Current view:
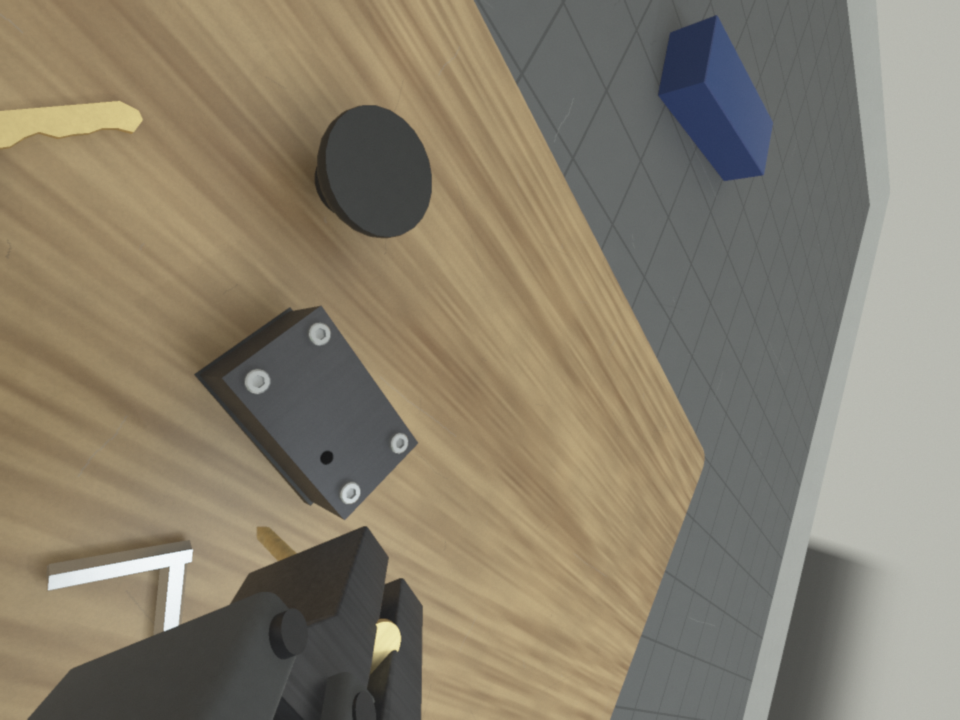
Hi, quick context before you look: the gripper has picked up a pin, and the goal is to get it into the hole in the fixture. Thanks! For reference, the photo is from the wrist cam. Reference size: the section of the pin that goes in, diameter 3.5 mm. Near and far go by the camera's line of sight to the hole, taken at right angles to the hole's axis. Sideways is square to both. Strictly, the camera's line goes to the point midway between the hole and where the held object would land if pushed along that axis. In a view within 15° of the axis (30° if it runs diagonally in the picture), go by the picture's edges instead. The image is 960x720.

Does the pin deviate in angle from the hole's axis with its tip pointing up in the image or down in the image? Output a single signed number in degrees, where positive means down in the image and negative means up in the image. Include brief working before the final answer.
Tip at [257, 527]
50 mm back along its center line: [349, 619]
If it were straight, that would be at [352, 606]
The difference has a component of 13.5 px down in the image
At about 6.89 px/mm, that's 13.5 / 6.89 = 2.0 mm
Its tail end leans asin(2.0 / 50) = 2° that way, so its tip points up in the image
=> -2
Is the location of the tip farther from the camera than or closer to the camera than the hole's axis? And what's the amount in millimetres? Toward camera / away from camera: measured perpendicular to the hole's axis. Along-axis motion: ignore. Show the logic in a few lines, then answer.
Tip at [257, 527], hole at [326, 457]
Gap along the axis ≈ 2.9 mm
Pushed straight in, it lands at [253, 524]
Its miss has a component of 24.5 px closer to the camera
Scale that way ≈ 3.59 px/mm
Offset = 24.5 / 3.59 = 6.8 mm
=> closer, 6.8 mm
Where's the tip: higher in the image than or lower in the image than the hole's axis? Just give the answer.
lower
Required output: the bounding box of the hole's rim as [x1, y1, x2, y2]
[319, 450, 333, 464]
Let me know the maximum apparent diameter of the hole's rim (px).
15 px
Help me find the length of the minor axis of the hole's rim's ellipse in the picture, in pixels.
13 px
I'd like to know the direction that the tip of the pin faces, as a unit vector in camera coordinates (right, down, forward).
[-0.64, -0.05, 0.76]
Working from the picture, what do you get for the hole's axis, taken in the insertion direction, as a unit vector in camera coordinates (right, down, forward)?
[-0.65, -0.01, 0.76]
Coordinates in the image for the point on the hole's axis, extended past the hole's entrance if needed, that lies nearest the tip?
[331, 459]
